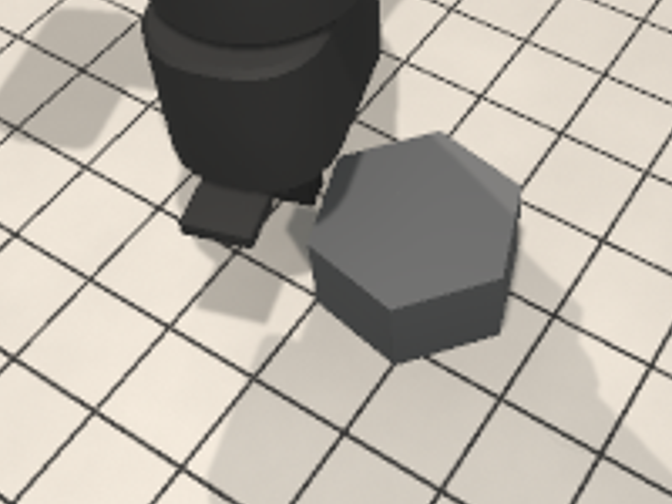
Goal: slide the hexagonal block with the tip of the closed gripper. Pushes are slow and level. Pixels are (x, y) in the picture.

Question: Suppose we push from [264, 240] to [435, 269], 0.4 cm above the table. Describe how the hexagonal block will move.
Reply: It slides along with almost no turn.
